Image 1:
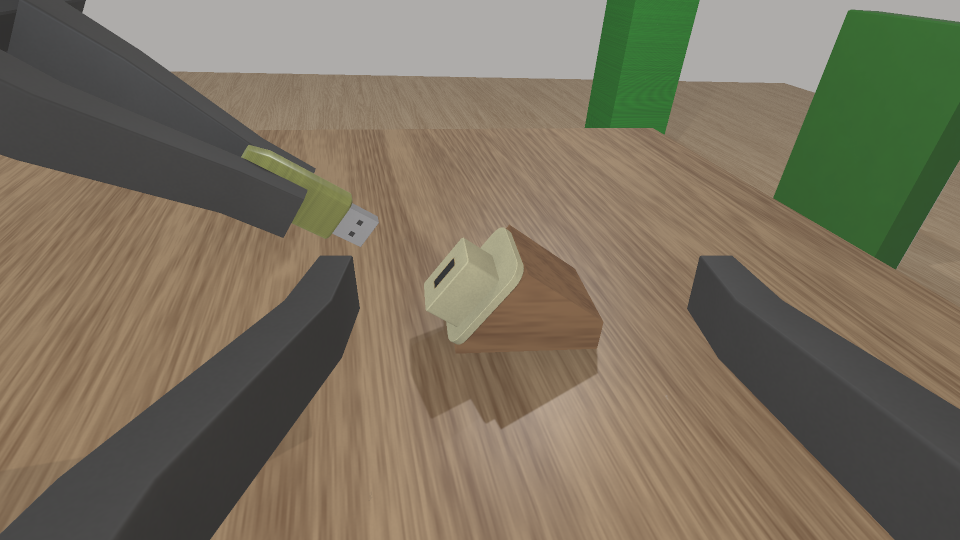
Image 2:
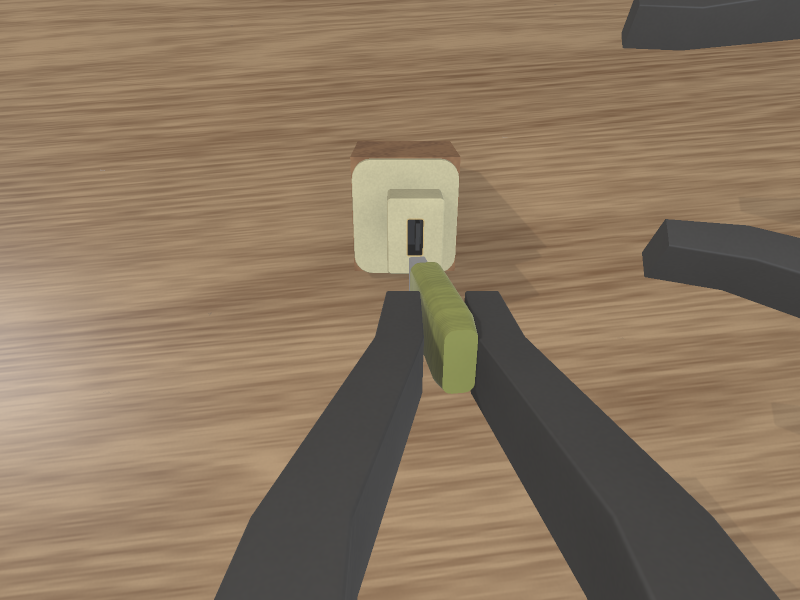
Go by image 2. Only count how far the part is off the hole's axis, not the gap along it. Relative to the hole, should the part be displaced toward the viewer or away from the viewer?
Toward the viewer
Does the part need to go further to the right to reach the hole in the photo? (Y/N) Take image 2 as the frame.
Y
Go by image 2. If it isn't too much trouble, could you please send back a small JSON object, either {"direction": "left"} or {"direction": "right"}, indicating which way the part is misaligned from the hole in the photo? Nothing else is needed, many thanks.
{"direction": "left"}
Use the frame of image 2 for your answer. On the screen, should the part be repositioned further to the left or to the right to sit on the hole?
It should be repositioned further to the right.
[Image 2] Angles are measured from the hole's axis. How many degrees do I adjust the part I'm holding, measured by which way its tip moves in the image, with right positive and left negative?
8.7°
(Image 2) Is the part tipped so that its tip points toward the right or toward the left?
Its tip points toward the left.
